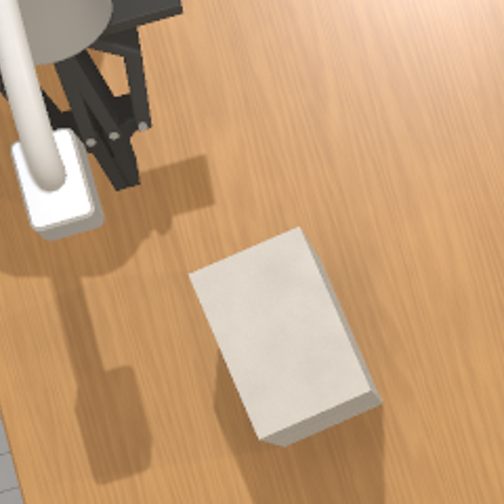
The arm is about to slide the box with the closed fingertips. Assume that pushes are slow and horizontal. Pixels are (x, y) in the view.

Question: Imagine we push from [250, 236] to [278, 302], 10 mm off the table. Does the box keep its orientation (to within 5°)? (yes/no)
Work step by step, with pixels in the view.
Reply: In the view, it goes mostly down.
The center of mass is at [291, 342]. Projected to the push's height, it's at [300, 350].
The push's line passes through the center of mass.
Pushing down, through the center of mass, slides it with almost no turn.
Answer: yes
